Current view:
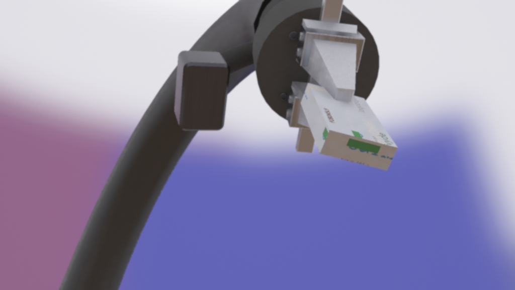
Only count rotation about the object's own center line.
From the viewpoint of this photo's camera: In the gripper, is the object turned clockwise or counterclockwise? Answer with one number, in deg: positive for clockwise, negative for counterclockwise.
10

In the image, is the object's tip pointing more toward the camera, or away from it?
Toward

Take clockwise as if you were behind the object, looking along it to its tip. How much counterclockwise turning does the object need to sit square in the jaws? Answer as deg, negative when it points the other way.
-10

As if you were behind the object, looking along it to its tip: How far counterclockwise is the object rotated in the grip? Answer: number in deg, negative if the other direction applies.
10

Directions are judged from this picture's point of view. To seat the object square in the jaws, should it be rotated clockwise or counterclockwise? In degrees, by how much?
10 deg counterclockwise
